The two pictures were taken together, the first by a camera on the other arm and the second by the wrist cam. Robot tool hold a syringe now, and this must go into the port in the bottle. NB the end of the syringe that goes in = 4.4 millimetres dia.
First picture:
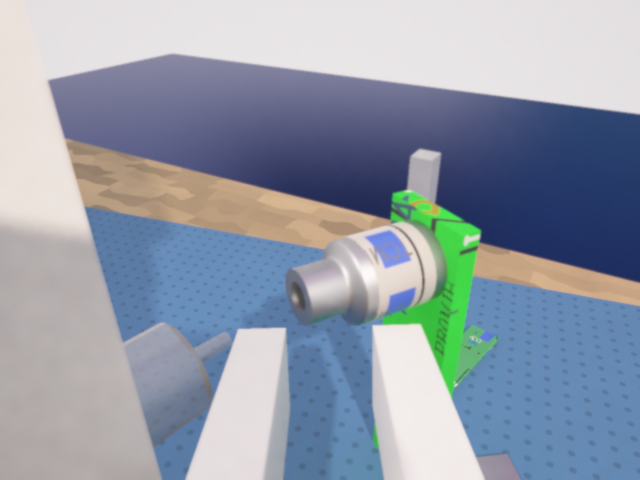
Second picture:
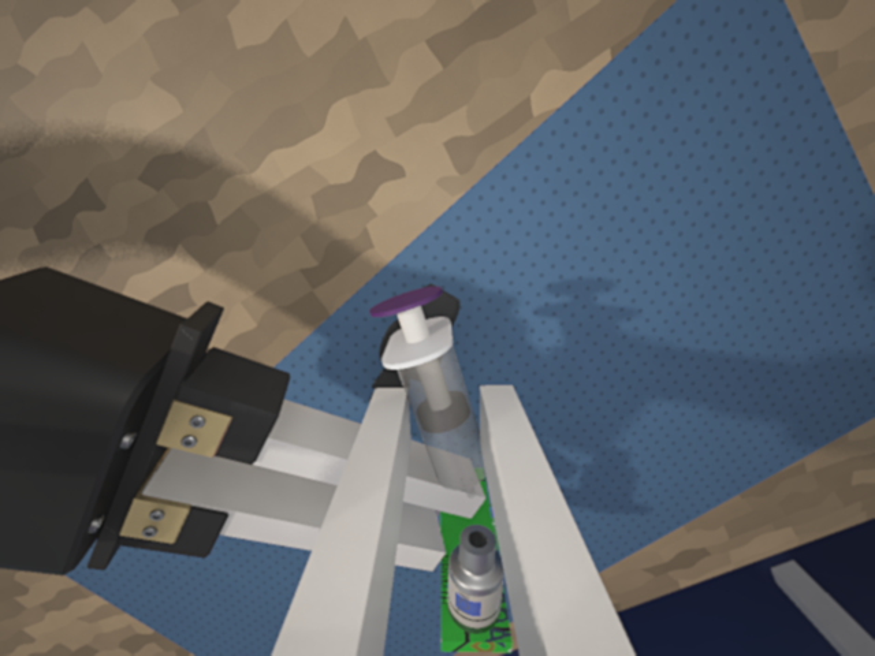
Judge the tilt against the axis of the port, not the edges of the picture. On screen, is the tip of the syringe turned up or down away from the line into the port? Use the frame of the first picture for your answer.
up
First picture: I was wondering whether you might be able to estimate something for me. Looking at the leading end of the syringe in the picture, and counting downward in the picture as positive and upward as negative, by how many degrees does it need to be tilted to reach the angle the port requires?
+12°
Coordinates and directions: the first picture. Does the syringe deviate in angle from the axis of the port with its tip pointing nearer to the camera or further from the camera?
Further
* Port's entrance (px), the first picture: [298, 297]
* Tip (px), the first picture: [227, 338]
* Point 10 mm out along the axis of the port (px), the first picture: [262, 308]
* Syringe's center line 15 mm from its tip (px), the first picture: [174, 371]
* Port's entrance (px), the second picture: [477, 539]
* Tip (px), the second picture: [471, 495]
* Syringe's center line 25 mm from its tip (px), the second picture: [454, 445]
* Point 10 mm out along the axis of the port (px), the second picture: [479, 521]
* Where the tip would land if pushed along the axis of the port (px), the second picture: [469, 533]
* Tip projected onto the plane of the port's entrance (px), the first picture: [304, 313]
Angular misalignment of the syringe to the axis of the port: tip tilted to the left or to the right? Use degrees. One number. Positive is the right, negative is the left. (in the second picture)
18
